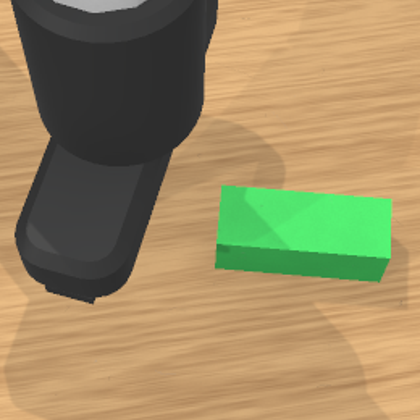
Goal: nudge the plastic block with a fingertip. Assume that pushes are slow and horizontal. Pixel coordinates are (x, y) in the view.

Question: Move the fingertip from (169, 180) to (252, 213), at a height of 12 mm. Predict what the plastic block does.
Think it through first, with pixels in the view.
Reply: In the view, it goes mostly right.
The center of mass is at (301, 234).
The push's line passes through the center of mass.
Pushing right, through the center of mass, slides it with almost no turn.
Answer: It slides along with almost no turn.
